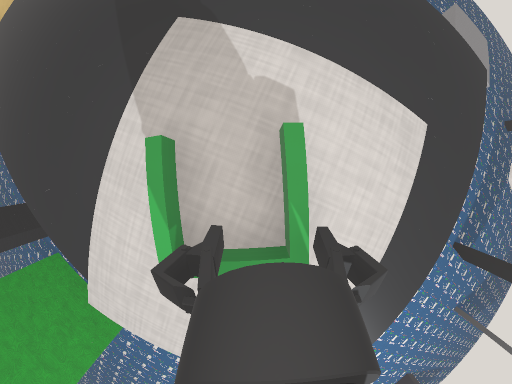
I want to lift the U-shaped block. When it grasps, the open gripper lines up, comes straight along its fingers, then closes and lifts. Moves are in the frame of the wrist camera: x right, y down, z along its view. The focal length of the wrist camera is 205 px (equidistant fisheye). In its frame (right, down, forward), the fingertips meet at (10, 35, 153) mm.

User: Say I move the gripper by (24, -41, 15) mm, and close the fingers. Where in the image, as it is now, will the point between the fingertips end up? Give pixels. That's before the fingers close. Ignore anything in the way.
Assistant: (297, 184)

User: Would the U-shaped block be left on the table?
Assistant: No.

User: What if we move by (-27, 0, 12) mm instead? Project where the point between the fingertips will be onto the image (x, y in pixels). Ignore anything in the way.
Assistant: (236, 234)
